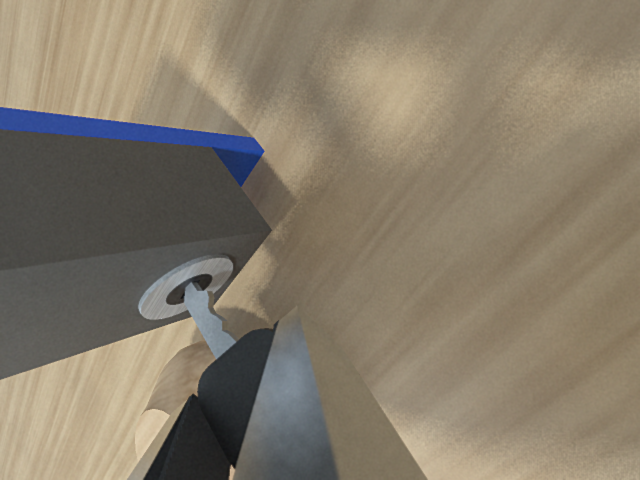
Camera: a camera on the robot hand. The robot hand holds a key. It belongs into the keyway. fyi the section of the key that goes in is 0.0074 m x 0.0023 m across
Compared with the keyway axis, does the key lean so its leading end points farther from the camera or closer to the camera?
Farther
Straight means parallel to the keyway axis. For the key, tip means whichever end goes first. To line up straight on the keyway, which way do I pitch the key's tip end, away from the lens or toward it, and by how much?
Toward the lens, 2°
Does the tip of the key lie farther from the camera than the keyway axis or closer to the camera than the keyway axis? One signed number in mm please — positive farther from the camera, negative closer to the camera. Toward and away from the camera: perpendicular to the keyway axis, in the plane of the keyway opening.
-2.6
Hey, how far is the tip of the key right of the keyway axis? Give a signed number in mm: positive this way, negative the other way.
0.9
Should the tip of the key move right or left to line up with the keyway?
Left
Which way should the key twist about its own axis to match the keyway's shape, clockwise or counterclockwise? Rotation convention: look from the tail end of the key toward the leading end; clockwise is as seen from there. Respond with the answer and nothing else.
Counterclockwise
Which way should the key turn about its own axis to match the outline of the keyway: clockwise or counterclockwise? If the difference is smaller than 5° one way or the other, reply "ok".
Counterclockwise
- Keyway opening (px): [189, 289]
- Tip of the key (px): [191, 285]
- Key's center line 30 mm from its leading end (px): [249, 384]
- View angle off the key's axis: 65°
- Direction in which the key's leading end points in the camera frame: [-0.57, -0.75, 0.34]
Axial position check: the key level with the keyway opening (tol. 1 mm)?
Yes
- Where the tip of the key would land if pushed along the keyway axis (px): [190, 284]
